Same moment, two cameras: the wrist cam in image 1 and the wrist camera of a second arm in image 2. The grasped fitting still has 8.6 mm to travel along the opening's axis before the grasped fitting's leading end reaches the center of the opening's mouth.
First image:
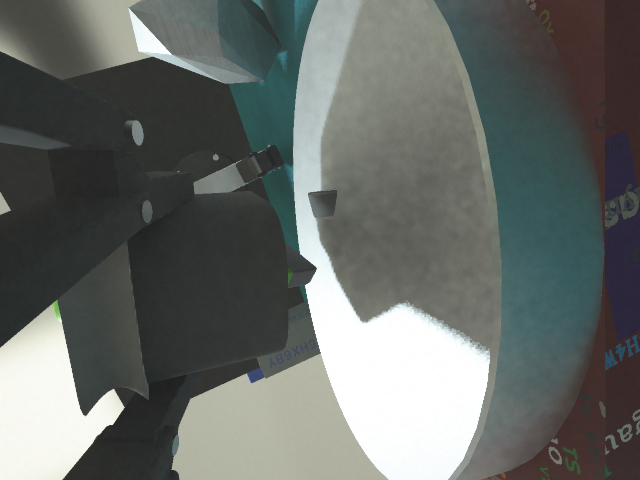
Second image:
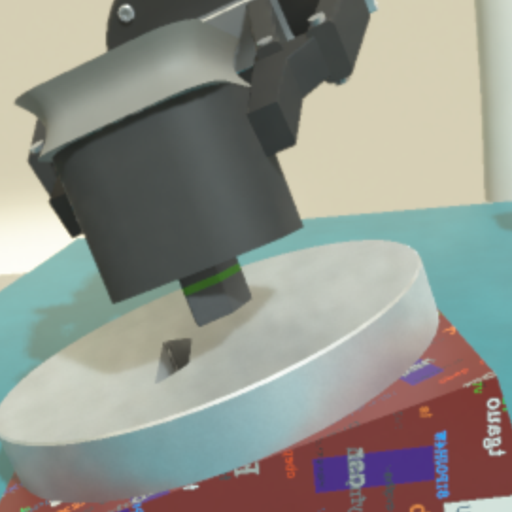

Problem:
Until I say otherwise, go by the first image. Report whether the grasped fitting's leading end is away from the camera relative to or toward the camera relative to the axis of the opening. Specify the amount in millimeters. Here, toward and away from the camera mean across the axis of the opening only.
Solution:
Away, 9.9 mm
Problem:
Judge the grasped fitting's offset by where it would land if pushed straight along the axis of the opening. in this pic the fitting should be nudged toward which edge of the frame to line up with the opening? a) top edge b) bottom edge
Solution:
a
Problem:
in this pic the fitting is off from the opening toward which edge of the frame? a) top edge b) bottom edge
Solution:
b
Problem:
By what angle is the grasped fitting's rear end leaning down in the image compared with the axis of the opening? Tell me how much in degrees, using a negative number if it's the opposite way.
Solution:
0
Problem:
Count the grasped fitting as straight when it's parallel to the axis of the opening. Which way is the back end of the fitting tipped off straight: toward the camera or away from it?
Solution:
The back end is tipped toward the camera.
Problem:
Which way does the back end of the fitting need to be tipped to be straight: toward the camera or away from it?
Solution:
The back end needs to be tipped away from the camera.
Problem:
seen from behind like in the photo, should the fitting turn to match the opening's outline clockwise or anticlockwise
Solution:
anticlockwise
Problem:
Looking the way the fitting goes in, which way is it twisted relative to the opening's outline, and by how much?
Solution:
Clockwise, 12°
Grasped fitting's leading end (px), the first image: (296, 261)
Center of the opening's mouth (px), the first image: (321, 204)
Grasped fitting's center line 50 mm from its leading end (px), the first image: (139, 284)
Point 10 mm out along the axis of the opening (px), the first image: (291, 207)
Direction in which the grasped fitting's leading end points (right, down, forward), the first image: [0.91, -0.11, 0.41]
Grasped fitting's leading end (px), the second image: (229, 310)
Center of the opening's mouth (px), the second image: (174, 355)
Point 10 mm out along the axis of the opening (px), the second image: (160, 322)
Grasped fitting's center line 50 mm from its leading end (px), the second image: (156, 125)
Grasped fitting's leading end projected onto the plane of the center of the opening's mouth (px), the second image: (241, 340)
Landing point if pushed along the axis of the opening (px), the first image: (320, 258)
